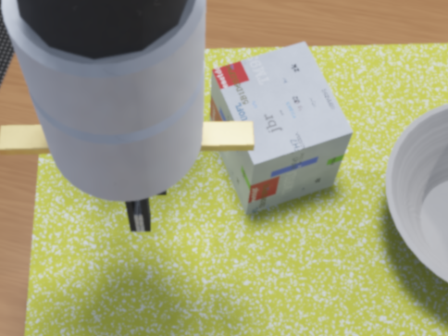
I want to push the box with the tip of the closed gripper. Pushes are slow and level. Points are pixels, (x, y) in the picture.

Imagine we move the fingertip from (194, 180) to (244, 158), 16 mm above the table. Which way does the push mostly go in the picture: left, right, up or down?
right

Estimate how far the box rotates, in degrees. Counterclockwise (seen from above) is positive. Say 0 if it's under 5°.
0
